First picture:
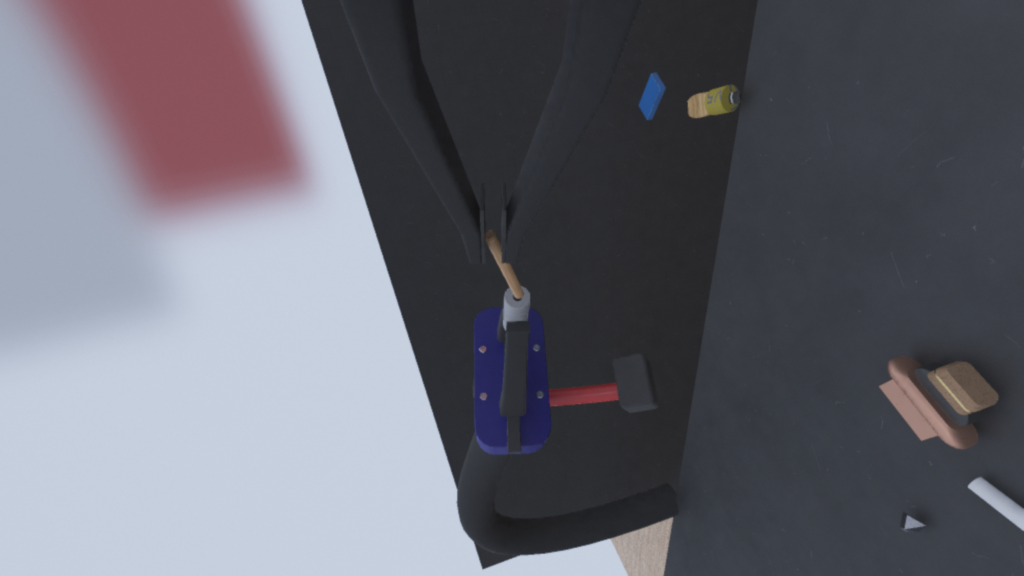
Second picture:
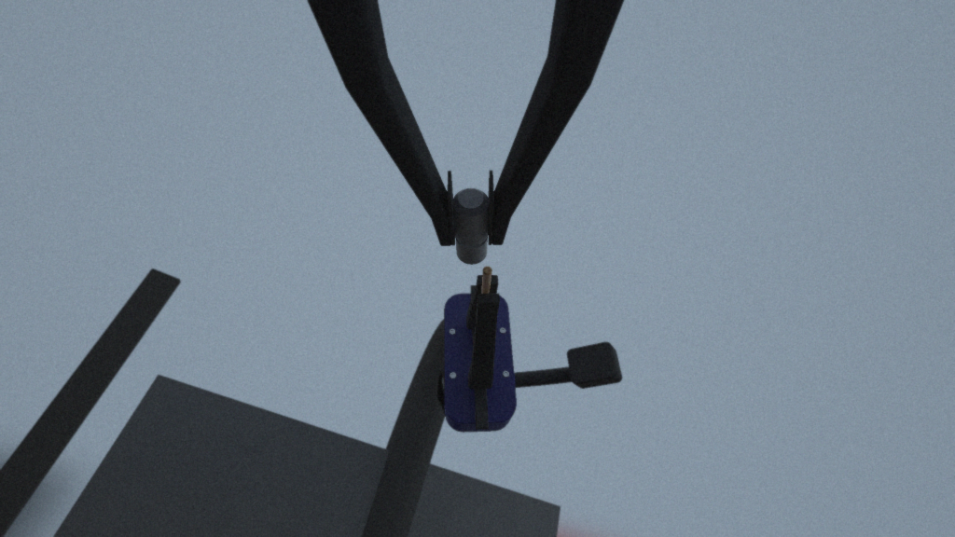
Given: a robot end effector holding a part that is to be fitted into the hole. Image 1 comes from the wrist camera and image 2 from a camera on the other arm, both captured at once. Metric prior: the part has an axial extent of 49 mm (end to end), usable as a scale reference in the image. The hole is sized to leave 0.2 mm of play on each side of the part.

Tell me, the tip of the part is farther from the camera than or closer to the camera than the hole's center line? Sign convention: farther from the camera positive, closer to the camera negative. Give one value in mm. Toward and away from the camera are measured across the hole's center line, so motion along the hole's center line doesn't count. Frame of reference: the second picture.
0.5
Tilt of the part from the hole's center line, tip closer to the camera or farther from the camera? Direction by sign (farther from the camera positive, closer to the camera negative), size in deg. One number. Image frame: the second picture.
-15
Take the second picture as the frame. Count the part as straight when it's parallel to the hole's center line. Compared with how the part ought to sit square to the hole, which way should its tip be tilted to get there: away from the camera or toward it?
Away from the camera
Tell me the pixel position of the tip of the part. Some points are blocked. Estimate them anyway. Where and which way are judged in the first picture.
(519, 294)
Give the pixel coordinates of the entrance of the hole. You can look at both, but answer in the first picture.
(517, 296)
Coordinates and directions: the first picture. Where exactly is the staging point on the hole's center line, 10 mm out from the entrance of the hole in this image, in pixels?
(518, 287)
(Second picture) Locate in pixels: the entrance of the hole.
(471, 251)
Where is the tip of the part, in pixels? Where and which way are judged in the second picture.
(487, 270)
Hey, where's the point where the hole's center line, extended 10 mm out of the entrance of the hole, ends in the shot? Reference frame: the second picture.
(472, 264)
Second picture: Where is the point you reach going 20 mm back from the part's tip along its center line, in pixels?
(486, 280)
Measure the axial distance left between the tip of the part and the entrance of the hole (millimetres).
15.8
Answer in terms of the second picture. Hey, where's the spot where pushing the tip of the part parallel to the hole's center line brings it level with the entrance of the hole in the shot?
(488, 251)
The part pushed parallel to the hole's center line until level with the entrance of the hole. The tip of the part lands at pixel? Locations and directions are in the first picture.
(517, 309)
